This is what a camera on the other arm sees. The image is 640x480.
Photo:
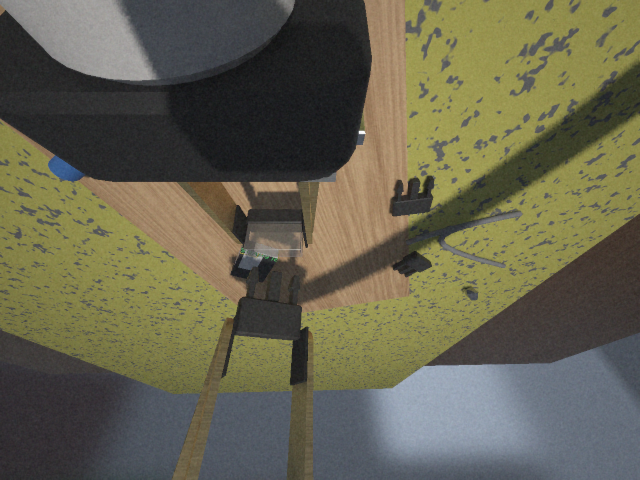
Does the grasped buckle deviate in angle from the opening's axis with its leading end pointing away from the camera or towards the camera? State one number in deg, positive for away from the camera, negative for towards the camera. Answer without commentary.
+2
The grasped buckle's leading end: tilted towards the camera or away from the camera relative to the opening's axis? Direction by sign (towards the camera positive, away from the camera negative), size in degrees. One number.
-2
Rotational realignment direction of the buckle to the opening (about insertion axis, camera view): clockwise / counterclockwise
counterclockwise
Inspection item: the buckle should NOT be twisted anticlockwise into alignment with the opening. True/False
False
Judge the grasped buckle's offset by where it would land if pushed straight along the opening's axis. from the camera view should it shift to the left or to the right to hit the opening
to the left
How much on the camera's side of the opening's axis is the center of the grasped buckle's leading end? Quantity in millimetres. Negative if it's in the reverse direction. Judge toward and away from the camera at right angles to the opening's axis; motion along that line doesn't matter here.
-1.7
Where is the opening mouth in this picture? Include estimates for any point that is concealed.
(273, 253)
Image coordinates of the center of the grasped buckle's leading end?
(275, 273)
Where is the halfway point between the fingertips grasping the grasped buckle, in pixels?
(268, 325)
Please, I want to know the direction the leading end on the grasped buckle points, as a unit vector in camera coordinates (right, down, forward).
[0.02, -0.86, 0.51]
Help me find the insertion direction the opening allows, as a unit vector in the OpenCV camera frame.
[0.00, -0.88, 0.48]
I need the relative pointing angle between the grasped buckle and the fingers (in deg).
8°
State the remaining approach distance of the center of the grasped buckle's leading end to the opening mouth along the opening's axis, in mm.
14.0 mm
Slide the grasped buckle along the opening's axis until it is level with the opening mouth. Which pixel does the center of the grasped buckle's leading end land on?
(277, 254)
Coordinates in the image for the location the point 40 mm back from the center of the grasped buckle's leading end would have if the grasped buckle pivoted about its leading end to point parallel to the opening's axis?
(269, 336)
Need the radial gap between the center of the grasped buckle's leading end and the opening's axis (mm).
3.0 mm
